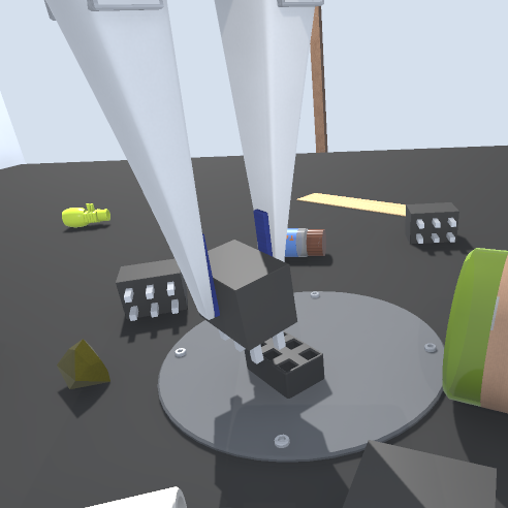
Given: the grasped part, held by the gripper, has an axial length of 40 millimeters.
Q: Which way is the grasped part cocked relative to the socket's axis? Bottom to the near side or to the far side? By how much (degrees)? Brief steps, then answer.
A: If it were straight, the grasped part would be seen about 59° from end-on
It's seen about 54° from end-on
Its top leans 59 - 54 = 5° to the near side, so its bottom points to the far side
Answer: 5° to the far side

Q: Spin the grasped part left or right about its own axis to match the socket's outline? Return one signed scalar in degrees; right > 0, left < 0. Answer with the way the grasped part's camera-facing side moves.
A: -2

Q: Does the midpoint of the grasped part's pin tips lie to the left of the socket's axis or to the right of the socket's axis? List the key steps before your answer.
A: Bottom at (252, 341), socket at (282, 348)
Gap along the axis ≈ 7.0 mm
Pushed straight in, it lands at (254, 355)
Its miss has a component of 28.3 px left
Scale that way ≈ 2.22 px/mm
Offset = 28.3 / 2.22 = 12.7 mm
Answer: left

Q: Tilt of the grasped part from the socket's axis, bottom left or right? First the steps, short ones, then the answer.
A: Bottom at (252, 341)
30 mm back along its center line: (239, 283)
If it were straight, that would be at (243, 279)
The difference has a component of 3.8 px left
At about 2.48 px/mm, that's 3.8 / 2.48 = 1.5 mm
Its top leans asin(1.5 / 30) = 3° that way, so its bottom points right
Answer: right
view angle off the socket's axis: 58°
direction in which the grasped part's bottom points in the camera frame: [0.10, 0.82, 0.56]
